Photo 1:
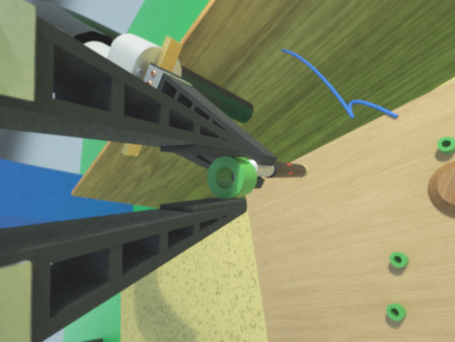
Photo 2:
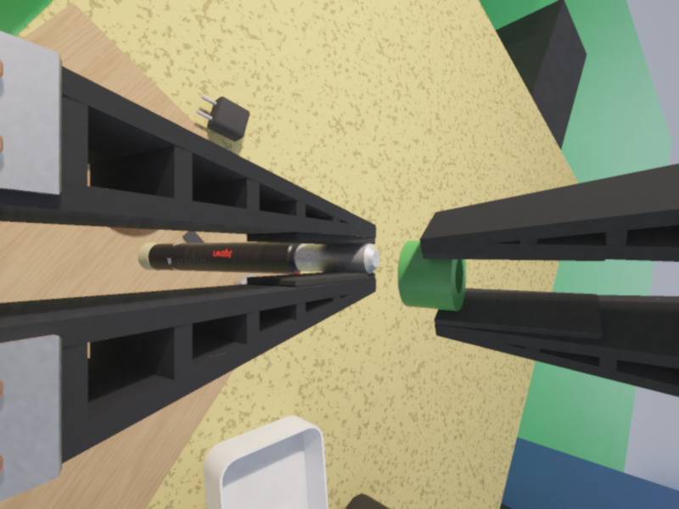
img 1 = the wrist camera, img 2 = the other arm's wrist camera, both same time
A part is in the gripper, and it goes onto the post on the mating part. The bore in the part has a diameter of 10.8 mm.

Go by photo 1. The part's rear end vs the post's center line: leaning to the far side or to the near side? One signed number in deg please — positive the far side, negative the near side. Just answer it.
0
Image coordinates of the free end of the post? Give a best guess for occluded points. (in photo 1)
(248, 168)
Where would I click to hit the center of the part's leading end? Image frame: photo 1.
(239, 177)
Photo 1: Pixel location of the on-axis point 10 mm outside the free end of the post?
(240, 167)
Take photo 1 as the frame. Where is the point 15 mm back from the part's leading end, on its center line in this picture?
(225, 177)
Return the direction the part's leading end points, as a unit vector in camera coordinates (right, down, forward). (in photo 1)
[0.51, 0.00, 0.86]
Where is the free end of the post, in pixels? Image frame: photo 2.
(376, 258)
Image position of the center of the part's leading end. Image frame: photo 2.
(408, 273)
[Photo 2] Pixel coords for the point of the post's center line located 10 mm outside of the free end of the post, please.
(405, 258)
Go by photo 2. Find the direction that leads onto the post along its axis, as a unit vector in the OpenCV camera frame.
[-0.88, 0.00, 0.48]
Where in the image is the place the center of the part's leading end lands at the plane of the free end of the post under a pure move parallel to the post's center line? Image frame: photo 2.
(378, 272)
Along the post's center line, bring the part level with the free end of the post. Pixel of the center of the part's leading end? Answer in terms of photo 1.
(247, 177)
